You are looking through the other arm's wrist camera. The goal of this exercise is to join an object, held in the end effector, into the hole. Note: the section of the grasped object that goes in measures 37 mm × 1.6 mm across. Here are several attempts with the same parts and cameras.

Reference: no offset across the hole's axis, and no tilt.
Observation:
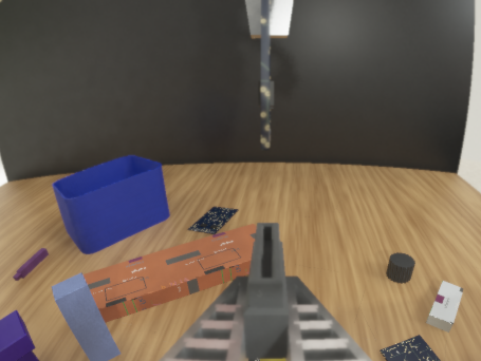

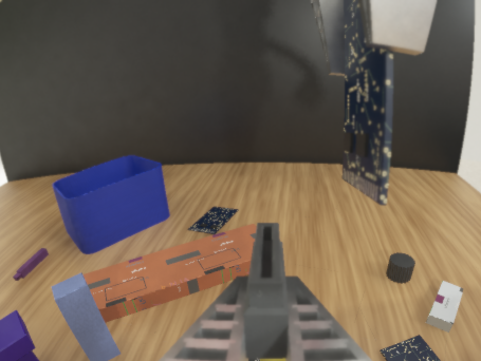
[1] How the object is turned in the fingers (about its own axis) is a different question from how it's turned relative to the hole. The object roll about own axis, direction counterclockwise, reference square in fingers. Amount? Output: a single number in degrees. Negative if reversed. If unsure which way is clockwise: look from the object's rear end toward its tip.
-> 0
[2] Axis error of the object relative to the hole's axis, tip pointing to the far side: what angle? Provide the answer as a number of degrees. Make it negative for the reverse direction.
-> -1
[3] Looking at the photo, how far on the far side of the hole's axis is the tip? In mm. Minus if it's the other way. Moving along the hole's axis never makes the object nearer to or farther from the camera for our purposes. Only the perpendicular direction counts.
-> 4.2
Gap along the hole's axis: 16.9 mm

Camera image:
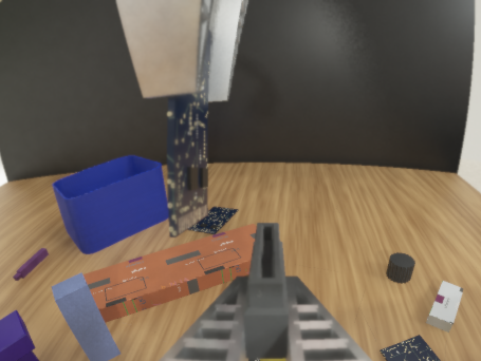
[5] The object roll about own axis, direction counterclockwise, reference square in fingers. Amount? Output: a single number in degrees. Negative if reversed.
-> 0
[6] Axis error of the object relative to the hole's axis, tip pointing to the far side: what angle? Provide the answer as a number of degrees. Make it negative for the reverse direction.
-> -9
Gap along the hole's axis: 7.3 mm

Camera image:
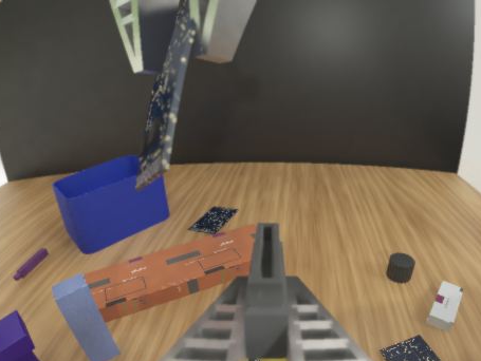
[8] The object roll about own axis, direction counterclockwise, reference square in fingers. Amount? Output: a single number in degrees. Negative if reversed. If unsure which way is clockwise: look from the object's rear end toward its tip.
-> -33
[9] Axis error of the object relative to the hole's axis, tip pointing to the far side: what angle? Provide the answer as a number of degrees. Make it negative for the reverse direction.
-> -21
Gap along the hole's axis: 20.5 mm

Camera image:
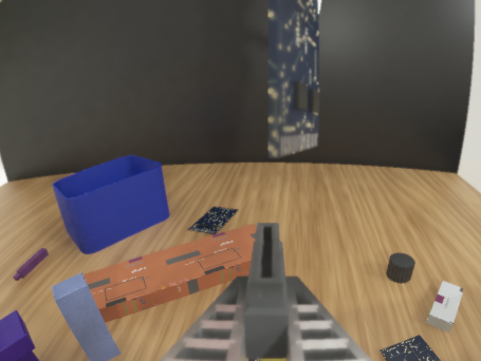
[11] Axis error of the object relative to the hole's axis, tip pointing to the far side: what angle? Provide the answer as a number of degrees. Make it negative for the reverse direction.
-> 0
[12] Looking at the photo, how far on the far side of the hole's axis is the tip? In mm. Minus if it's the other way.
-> -8.0
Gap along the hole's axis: 28.0 mm

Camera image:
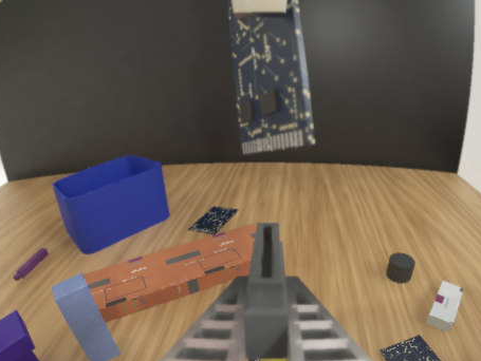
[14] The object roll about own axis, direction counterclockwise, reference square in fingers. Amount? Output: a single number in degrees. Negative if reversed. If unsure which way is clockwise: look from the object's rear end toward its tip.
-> 30
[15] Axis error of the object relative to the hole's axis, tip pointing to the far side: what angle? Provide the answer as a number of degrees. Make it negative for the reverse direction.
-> -6
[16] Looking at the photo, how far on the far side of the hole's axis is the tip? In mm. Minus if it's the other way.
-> 2.7
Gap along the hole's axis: 27.0 mm

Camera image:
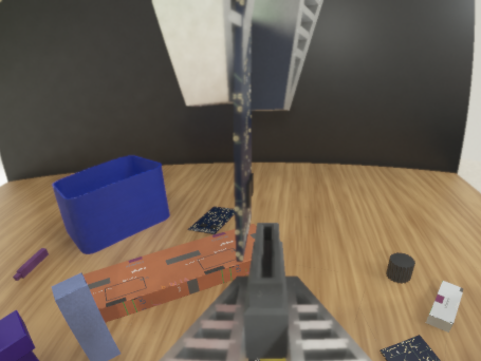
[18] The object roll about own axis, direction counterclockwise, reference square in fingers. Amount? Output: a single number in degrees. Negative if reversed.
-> 27
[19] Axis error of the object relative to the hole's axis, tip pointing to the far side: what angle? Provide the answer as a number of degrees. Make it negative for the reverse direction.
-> -1
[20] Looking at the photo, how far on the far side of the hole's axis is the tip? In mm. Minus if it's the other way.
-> -0.1
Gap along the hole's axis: 3.3 mm

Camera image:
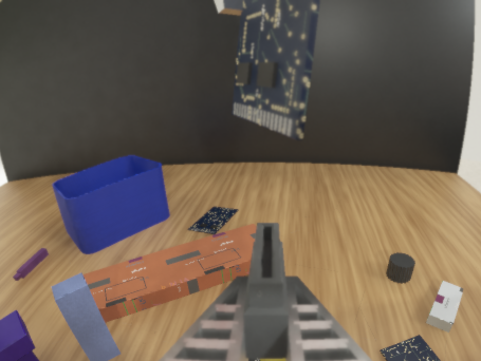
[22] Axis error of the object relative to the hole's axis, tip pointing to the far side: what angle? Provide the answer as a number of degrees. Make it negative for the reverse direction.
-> 9
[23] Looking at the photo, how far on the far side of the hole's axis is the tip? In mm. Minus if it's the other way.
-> -3.1
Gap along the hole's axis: 34.4 mm
